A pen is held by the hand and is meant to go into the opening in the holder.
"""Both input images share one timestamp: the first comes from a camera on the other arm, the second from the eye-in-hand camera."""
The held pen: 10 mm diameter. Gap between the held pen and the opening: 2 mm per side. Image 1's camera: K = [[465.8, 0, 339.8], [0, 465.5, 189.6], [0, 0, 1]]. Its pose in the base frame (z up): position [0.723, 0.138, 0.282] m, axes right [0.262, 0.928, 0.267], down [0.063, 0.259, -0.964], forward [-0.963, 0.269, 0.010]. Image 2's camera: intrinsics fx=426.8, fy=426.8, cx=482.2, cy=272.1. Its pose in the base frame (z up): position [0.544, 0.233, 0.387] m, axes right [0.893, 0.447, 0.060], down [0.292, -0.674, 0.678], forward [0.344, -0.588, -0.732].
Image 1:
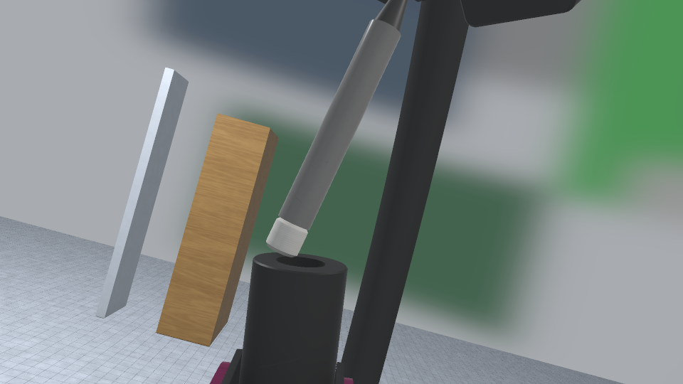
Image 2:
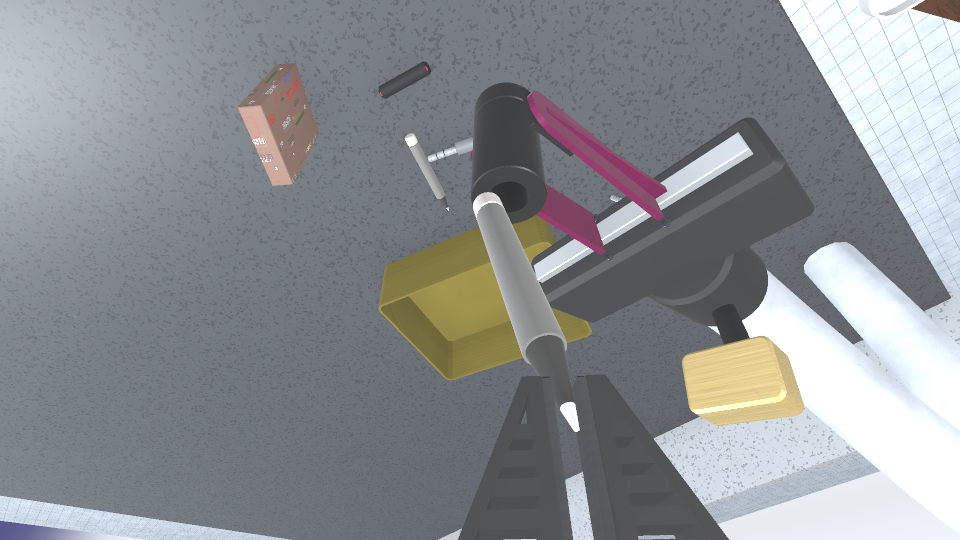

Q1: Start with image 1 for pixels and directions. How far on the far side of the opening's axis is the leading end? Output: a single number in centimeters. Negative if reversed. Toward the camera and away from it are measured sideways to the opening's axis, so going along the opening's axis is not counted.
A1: 0.50
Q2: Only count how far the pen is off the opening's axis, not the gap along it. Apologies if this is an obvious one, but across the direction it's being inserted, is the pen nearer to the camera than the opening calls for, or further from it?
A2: further
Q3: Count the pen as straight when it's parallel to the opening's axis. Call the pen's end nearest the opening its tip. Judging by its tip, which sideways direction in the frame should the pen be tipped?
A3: Right
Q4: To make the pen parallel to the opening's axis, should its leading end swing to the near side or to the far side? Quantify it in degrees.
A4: 1° to the far side
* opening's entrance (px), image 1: (300, 261)
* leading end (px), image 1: (280, 251)
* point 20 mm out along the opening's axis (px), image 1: (309, 190)
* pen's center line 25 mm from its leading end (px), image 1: (317, 173)
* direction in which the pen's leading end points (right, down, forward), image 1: [-0.43, 0.90, -0.02]
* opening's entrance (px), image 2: (508, 197)
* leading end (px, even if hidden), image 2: (486, 204)
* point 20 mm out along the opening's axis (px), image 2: (510, 239)
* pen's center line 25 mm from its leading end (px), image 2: (501, 240)
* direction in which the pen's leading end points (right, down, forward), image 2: [-0.17, -0.57, 0.81]
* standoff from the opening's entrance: 0.14 cm
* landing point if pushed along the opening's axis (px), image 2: (486, 201)
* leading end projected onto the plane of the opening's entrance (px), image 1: (279, 256)
